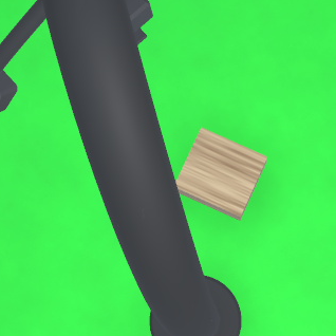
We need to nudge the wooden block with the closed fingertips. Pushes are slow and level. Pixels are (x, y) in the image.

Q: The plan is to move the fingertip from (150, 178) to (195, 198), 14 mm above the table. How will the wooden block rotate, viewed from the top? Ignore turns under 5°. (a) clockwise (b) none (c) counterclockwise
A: c
